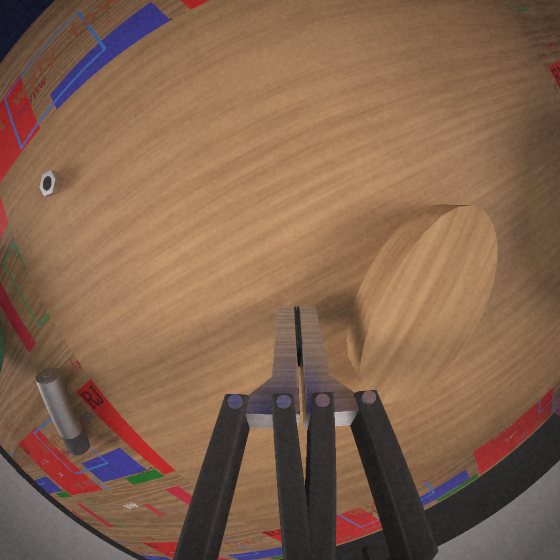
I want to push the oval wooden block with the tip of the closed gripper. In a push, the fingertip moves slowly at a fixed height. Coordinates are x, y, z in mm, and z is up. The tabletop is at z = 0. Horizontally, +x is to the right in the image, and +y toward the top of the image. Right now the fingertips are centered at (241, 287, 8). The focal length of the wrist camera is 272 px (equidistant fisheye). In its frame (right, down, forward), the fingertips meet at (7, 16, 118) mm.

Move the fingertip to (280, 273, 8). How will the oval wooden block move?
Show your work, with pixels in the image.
The push goes from (296, 317) to (377, 343).
In the image, it goes mostly right.
The center of mass is at (422, 302). Projected to the push's height, it's at (418, 299).
The push's line passes below the center of mass.
Pushing right, below the center of mass, turns it counterclockwise.
Answer: It slides, and turns counterclockwise by about 20° (seen from above).

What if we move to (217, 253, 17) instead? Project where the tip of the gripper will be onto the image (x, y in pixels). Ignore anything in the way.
(243, 392)

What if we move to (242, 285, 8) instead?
(298, 322)

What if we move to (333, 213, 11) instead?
(438, 422)

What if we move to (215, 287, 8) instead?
(236, 317)

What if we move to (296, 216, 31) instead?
(398, 453)
